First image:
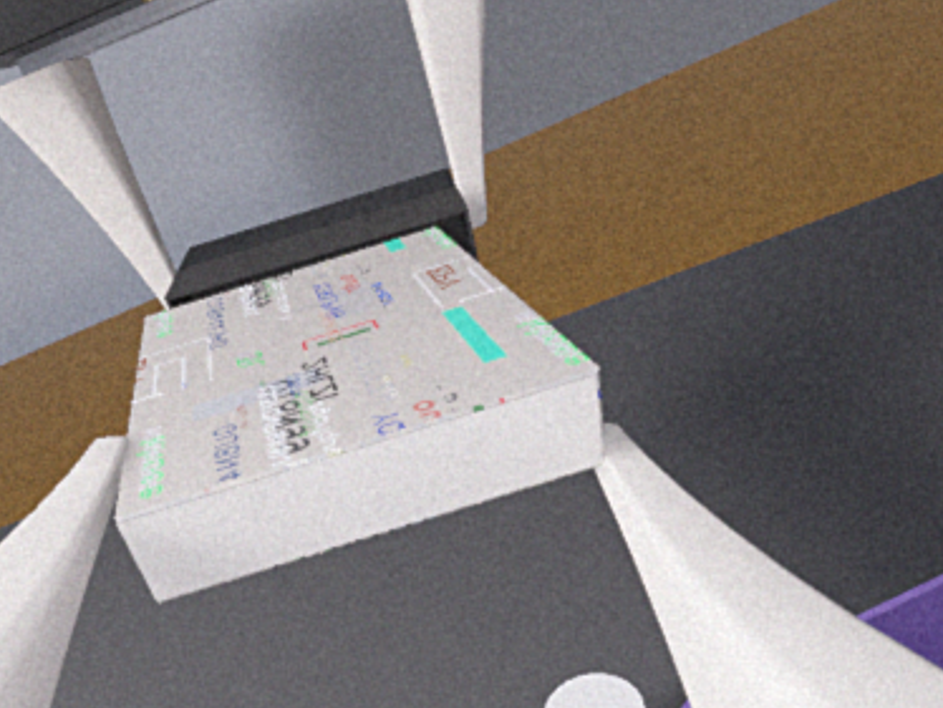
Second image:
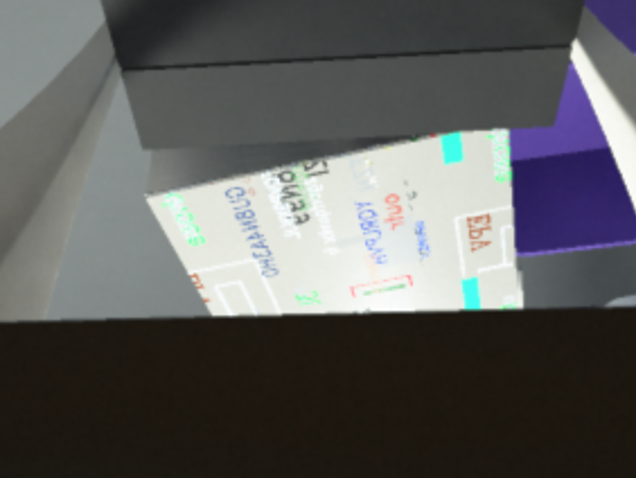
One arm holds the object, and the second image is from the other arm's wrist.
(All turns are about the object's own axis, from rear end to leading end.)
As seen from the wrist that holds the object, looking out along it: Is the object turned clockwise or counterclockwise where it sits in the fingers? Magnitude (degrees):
12.9 degrees counterclockwise
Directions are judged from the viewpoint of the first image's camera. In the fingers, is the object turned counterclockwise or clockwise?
Counterclockwise
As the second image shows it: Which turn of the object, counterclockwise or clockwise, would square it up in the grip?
Counterclockwise
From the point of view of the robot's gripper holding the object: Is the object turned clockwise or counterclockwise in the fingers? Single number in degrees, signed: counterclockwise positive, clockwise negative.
12.9
